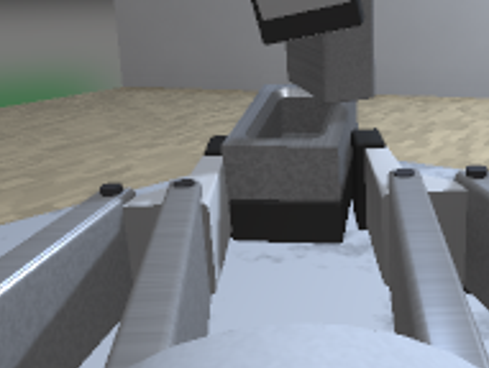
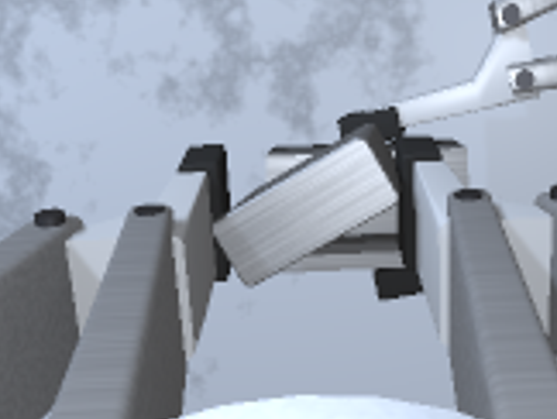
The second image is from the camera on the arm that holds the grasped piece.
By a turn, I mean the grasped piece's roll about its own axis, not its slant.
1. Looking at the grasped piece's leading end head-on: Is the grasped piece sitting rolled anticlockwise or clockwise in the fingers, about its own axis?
clockwise
